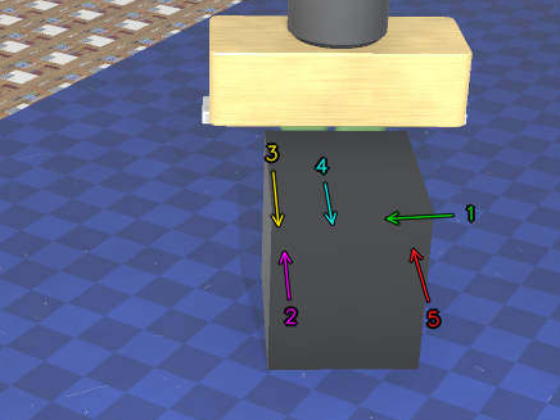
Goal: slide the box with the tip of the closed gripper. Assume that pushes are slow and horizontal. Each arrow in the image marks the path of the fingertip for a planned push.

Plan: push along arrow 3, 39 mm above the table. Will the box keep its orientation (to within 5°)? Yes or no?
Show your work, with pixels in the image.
The push goes from (273, 171) to (278, 225).
In the image, it goes mostly down.
The center of mass is at (339, 246).
The push's line passes left of the center of mass.
Pushing down, left of the center of mass, turns it counterclockwise.
Answer: No
